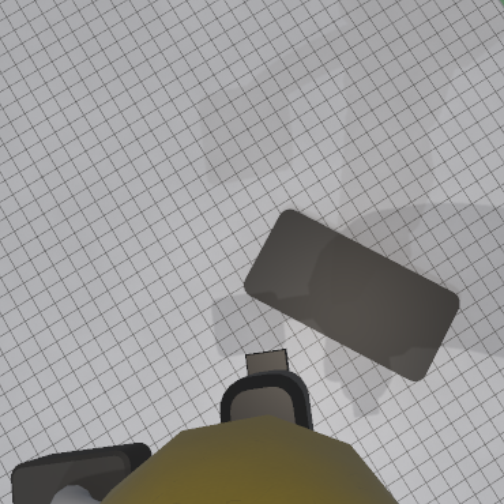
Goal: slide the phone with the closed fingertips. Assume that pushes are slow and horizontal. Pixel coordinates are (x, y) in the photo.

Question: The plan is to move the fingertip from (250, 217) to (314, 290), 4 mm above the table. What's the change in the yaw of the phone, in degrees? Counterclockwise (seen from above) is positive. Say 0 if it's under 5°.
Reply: 10
